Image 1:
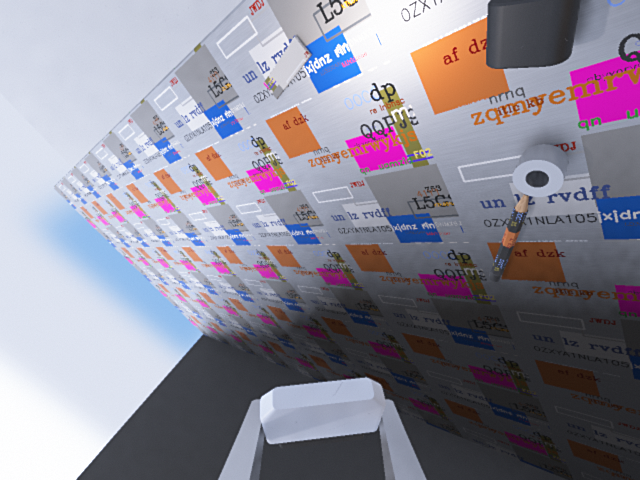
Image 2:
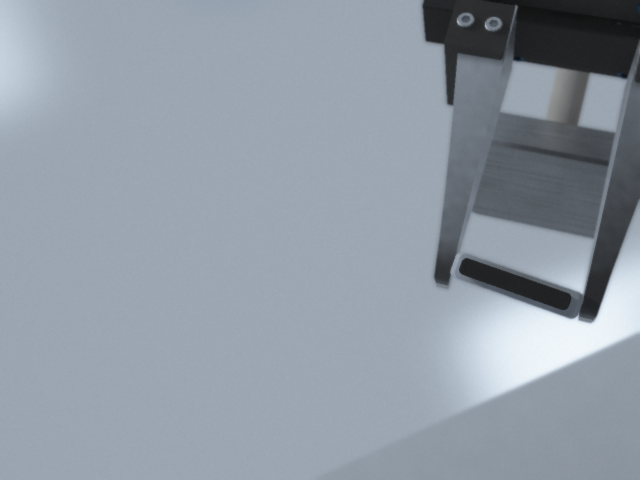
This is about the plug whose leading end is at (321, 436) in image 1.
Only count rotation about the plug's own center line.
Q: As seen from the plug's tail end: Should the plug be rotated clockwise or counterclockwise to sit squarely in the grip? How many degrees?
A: clockwise, 6.5°
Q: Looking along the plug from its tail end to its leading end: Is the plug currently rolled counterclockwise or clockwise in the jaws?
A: counterclockwise
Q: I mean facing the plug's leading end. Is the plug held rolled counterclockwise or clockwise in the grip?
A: clockwise
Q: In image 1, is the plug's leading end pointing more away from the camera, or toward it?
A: away
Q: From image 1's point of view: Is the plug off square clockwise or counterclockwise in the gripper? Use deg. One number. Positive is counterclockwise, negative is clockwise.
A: 6.5
